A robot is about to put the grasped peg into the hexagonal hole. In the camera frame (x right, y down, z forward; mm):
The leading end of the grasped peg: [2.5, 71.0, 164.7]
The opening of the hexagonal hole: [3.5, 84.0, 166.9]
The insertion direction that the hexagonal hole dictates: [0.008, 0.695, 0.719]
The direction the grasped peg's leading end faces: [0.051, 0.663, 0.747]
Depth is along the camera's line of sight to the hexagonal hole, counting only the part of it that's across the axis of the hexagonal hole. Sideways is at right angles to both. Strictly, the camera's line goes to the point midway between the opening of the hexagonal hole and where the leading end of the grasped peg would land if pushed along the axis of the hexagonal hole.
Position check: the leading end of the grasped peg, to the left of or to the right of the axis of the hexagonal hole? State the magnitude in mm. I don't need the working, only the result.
Left, 1.1 mm
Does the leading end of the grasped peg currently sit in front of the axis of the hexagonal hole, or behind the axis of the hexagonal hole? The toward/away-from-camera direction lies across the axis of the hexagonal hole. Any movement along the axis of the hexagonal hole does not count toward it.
Behind
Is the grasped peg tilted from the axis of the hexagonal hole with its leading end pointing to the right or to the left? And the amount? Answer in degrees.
Right, 2°
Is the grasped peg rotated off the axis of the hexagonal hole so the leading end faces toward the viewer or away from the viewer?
Away
